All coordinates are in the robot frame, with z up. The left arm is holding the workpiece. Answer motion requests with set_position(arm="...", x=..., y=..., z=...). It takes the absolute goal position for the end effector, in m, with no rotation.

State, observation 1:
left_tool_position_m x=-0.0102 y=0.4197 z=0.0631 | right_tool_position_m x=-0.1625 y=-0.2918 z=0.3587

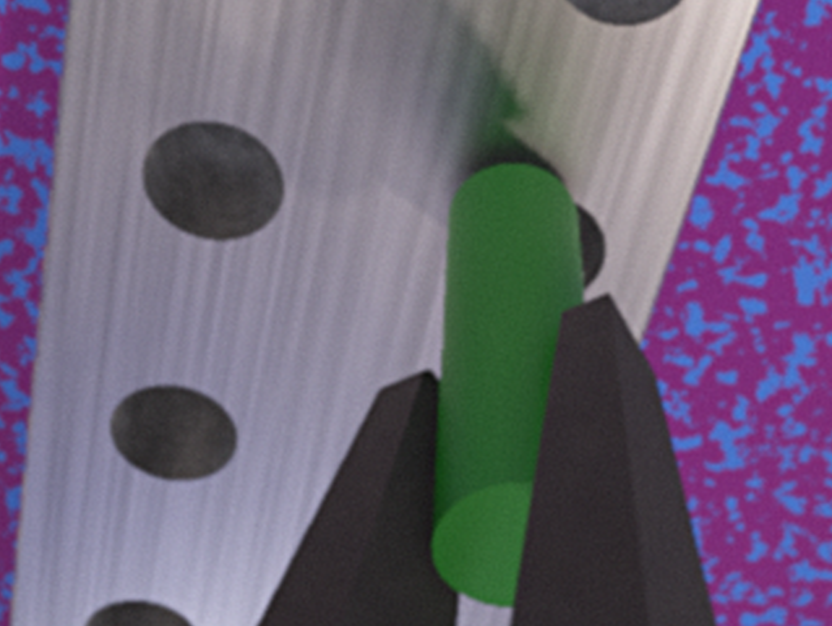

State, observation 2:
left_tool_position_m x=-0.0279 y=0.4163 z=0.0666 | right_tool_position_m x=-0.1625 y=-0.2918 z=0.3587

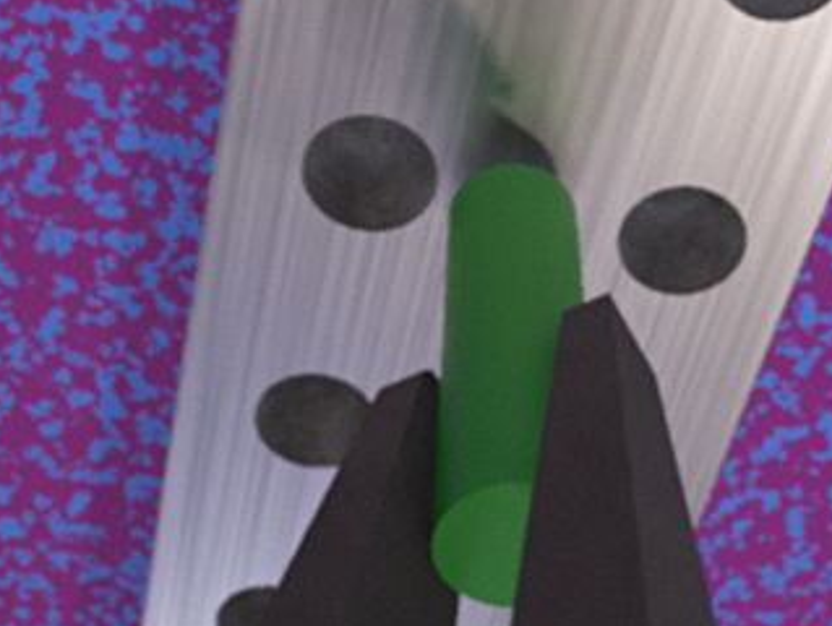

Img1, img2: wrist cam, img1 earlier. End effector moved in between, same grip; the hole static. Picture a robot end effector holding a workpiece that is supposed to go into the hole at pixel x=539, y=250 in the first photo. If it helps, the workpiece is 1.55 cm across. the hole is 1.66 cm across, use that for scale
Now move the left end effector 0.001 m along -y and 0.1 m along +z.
set_position(arm="left", x=-0.0279, y=0.4153, z=0.1666)
